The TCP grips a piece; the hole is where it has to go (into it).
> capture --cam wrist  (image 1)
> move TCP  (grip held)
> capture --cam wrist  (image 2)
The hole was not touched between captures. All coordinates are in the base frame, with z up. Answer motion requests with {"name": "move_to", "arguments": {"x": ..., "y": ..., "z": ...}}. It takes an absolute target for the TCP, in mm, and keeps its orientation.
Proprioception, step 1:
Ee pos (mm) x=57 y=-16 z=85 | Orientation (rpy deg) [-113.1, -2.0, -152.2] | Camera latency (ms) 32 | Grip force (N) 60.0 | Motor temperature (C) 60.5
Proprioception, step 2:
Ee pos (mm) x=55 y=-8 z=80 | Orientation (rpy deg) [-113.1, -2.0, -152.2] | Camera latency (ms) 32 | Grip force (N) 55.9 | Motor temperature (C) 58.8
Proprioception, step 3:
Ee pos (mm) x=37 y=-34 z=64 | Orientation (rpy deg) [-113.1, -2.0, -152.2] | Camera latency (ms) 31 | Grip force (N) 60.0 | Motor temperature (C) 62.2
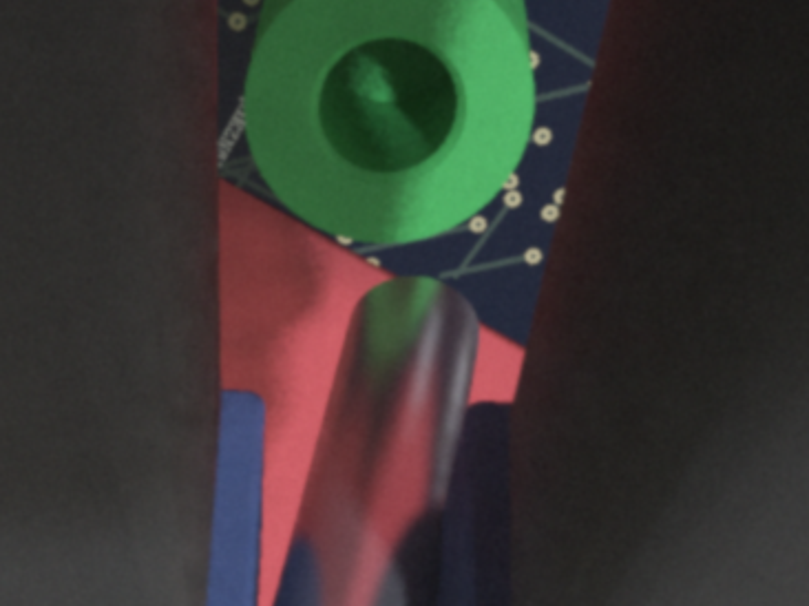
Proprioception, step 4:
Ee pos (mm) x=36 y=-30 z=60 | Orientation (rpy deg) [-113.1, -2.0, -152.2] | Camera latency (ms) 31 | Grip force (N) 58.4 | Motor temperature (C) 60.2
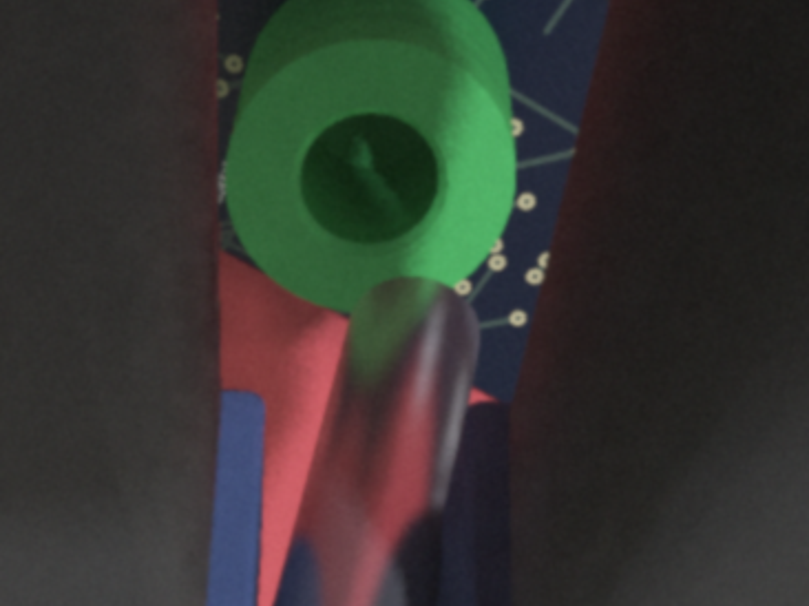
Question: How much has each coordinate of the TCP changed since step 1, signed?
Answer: x=-21 y=-14 z=-25

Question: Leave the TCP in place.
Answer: {"name": "move_to", "arguments": {"x": 36, "y": -30, "z": 60}}
